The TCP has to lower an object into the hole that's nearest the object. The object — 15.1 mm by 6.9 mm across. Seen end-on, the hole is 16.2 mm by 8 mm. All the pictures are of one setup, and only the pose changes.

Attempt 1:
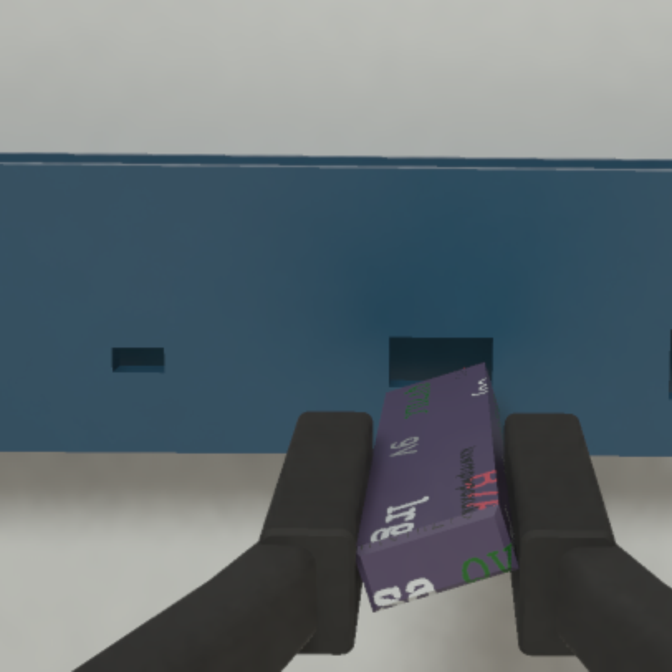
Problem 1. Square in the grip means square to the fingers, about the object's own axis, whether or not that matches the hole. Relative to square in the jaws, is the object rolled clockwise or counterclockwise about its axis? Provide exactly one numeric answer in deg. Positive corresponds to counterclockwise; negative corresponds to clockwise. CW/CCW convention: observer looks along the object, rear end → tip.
+18
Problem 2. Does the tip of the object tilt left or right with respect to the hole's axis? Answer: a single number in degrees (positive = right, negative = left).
+1
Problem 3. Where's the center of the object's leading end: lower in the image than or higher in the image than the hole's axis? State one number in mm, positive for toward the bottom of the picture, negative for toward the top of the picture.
+3
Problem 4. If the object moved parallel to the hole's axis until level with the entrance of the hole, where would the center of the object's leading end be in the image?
(442,380)

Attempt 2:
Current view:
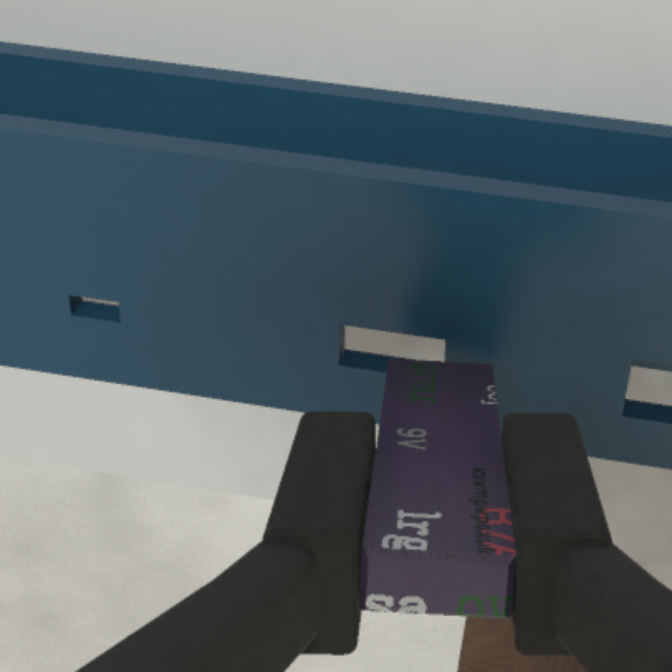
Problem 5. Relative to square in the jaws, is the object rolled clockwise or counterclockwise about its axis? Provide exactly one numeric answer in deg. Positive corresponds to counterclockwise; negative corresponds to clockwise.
-3
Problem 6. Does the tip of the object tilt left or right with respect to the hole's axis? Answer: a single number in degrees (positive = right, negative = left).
-4
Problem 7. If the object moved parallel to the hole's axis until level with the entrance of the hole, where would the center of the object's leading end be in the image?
(444,360)

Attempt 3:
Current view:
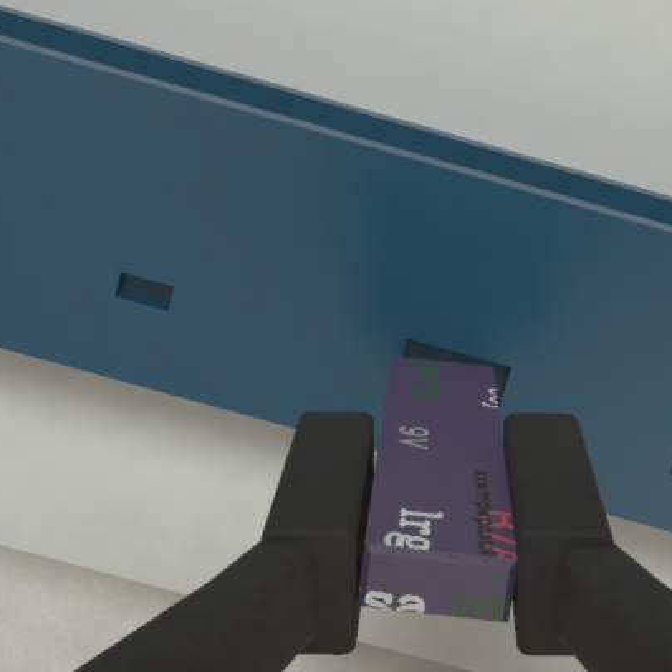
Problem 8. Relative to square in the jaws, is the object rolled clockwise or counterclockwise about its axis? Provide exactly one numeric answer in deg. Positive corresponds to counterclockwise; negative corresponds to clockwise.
-6
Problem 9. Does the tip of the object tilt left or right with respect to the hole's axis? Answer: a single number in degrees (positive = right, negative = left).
-2
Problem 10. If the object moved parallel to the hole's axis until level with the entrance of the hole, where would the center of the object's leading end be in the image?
(439,376)

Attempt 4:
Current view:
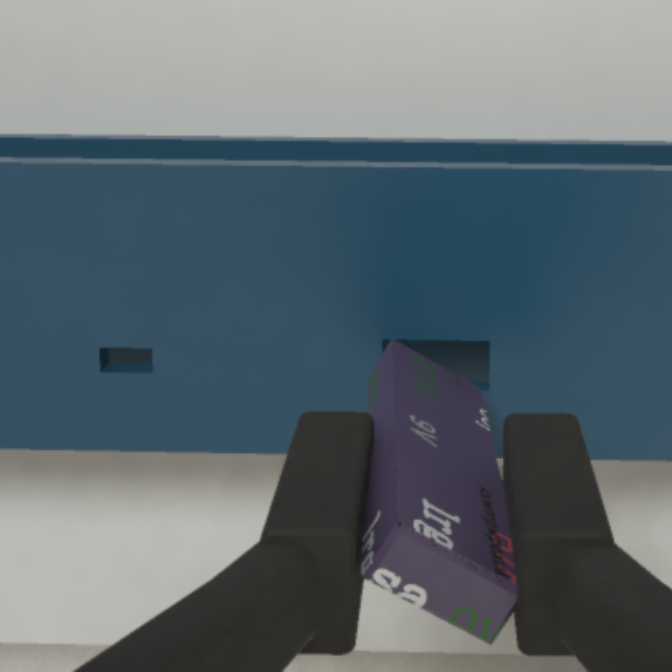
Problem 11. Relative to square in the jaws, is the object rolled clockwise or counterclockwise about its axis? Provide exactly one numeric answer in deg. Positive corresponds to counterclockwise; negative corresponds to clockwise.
-31
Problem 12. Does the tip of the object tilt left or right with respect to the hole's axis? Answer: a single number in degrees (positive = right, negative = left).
-5
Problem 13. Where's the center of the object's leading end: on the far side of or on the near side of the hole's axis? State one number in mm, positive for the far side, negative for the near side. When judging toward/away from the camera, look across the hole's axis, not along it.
+1
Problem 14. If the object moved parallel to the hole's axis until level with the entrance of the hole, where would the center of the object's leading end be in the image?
(425,370)

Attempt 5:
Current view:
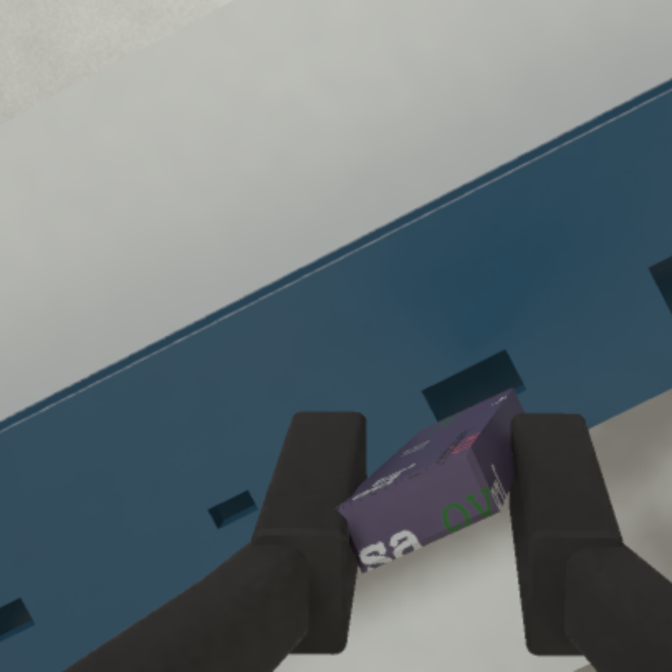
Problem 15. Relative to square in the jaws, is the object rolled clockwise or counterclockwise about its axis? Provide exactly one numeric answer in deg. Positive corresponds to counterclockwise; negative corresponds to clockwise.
+26
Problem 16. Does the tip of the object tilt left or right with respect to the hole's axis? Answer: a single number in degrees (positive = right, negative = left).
+6
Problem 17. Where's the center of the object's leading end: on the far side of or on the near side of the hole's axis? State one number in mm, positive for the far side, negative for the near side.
-2
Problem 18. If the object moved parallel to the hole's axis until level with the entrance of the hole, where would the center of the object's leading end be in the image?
(480,382)

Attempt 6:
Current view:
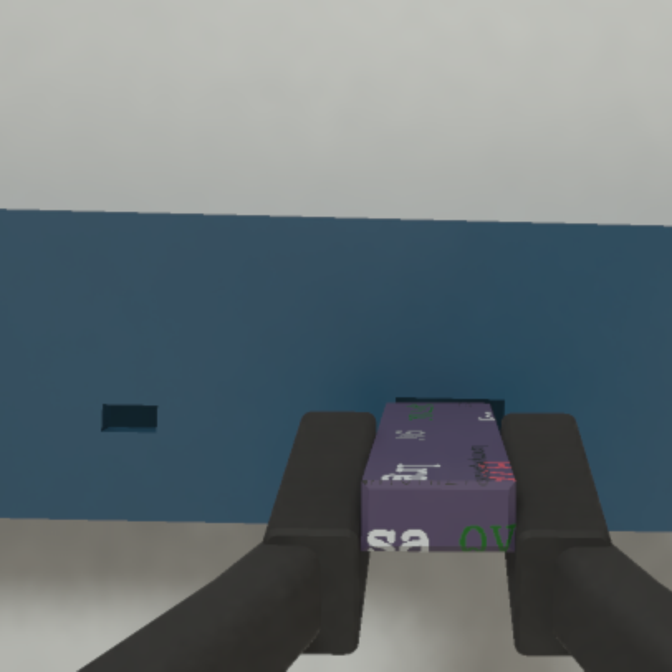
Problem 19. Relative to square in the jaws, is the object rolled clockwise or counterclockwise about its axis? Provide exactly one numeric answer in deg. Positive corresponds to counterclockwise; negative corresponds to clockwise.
0
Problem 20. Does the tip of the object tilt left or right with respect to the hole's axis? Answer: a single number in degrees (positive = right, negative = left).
0
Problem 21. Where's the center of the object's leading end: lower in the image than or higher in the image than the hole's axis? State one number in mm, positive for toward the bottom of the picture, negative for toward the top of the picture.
0
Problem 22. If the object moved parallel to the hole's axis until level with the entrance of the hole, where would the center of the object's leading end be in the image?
(437,425)

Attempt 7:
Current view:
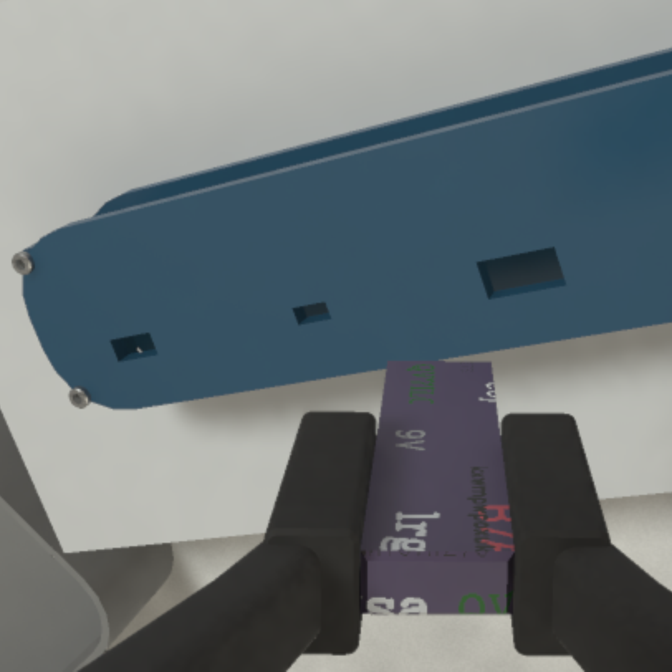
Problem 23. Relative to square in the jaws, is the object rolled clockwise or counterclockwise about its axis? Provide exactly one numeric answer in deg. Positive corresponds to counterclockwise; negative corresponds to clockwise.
0
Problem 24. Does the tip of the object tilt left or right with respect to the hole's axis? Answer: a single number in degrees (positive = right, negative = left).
-19
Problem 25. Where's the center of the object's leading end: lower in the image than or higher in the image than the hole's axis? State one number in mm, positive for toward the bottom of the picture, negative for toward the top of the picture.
-4
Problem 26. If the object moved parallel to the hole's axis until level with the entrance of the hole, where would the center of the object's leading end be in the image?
(528,253)

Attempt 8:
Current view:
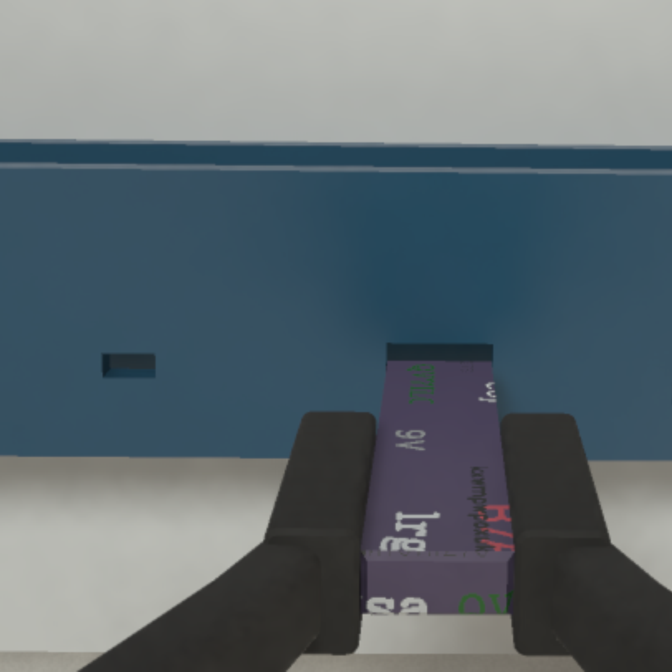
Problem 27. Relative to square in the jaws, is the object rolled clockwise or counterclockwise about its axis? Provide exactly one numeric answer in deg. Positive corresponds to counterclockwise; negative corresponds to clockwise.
0
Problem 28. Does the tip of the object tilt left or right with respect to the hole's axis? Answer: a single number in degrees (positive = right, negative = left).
0
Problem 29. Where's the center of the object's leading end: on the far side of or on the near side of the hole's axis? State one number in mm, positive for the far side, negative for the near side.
0
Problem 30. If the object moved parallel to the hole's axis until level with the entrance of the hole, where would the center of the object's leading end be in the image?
(439,368)
